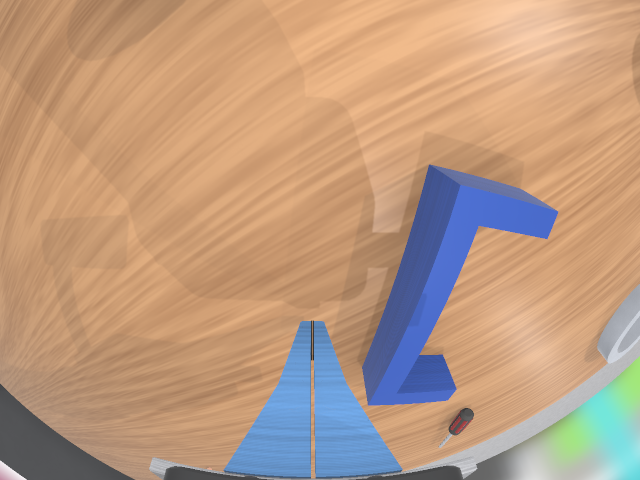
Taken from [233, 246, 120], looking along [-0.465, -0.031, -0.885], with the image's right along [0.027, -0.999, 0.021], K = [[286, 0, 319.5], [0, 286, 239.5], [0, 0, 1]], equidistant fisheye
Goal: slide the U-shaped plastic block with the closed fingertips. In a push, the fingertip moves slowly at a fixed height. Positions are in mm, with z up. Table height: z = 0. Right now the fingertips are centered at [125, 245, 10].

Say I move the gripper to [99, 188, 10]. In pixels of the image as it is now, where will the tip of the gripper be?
[405, 351]

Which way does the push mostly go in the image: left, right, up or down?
right

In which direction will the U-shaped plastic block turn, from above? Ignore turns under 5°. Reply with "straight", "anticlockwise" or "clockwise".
anticlockwise
